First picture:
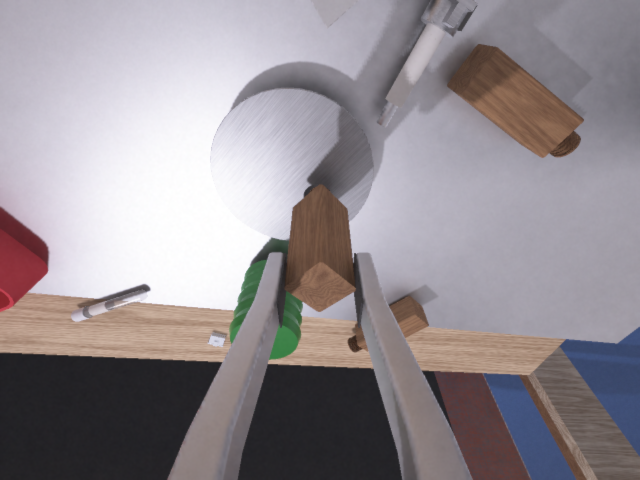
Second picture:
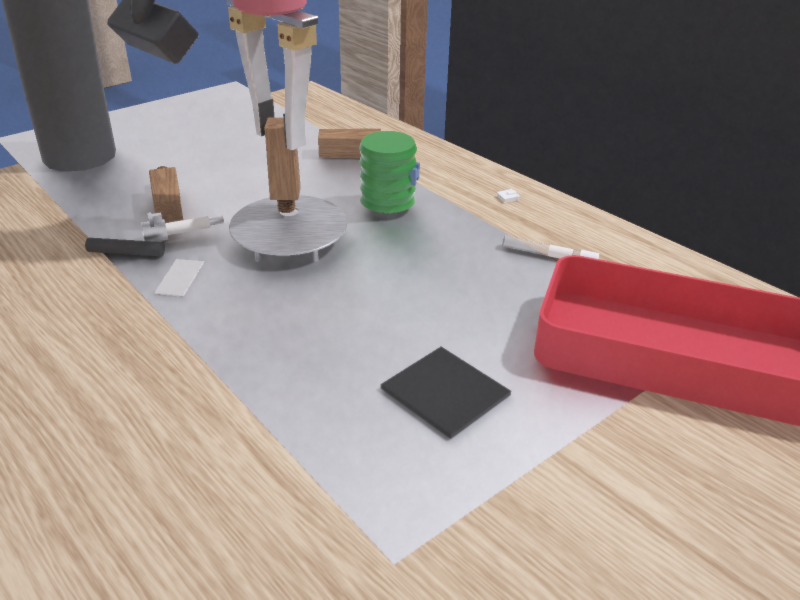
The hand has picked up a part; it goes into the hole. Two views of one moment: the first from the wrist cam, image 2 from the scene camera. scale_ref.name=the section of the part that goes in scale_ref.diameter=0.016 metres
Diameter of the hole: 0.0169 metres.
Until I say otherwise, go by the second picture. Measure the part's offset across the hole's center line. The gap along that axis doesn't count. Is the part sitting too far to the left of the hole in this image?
Yes

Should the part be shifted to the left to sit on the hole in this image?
No

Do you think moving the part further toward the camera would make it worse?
No

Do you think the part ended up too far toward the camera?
No

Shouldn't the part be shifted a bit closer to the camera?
Yes
